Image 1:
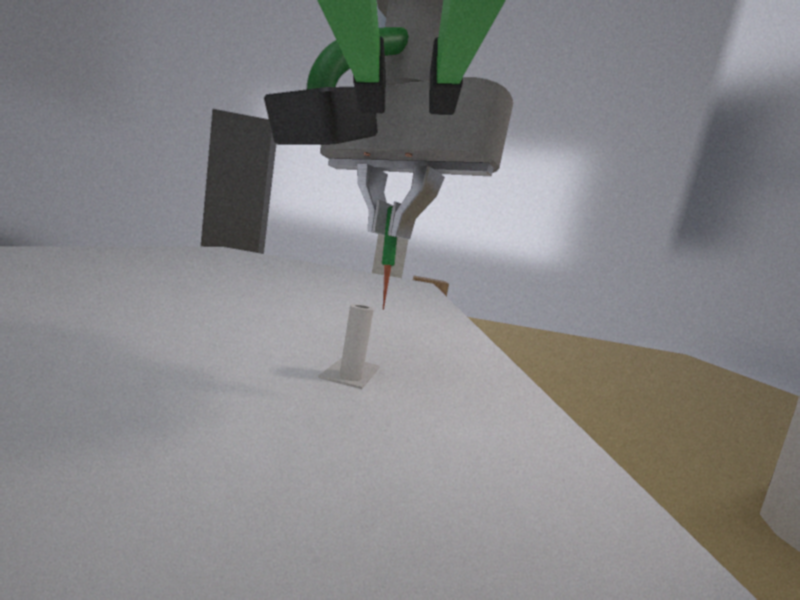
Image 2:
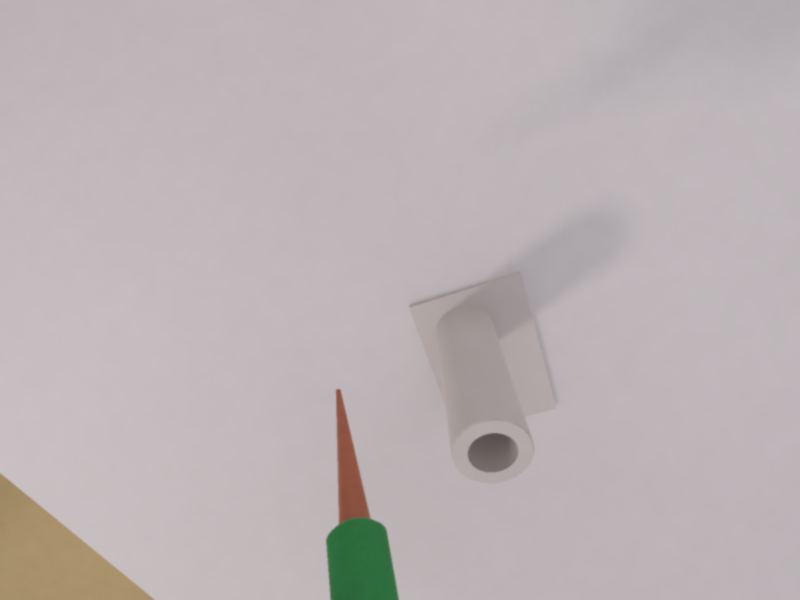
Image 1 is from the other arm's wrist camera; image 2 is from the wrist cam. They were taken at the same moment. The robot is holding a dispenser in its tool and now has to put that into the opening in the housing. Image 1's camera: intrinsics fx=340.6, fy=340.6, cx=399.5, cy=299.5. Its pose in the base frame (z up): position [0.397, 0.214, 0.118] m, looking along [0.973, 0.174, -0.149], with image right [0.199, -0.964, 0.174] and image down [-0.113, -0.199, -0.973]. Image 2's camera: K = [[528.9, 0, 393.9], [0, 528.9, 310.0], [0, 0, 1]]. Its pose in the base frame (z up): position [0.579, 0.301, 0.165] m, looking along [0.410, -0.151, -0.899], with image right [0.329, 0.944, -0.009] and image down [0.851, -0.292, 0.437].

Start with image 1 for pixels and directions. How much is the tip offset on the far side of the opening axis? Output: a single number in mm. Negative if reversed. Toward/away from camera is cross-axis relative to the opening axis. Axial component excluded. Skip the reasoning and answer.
-39.1
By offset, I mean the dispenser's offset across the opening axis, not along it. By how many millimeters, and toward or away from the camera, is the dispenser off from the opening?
39.1 mm toward the camera.
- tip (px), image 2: (338, 390)
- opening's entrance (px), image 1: (362, 306)
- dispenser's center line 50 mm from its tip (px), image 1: (390, 242)
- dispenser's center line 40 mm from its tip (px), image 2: (361, 576)
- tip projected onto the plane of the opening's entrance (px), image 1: (381, 319)
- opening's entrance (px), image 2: (492, 453)
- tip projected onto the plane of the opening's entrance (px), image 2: (341, 371)
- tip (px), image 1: (383, 309)
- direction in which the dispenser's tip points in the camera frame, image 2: [-0.17, -0.57, 0.80]
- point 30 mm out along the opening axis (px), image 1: (367, 271)
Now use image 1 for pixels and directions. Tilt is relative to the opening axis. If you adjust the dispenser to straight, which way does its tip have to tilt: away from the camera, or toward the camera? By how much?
Away from the camera, 14 degrees
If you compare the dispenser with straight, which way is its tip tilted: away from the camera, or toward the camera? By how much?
Toward the camera, 14 degrees
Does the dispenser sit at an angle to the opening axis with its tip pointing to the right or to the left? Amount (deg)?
right, 3°
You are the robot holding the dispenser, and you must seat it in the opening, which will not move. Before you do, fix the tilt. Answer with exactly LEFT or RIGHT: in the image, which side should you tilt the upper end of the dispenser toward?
RIGHT
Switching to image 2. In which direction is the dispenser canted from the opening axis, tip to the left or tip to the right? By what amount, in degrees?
left, 10°
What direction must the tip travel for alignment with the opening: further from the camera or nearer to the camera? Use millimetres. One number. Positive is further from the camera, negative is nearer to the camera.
25.6
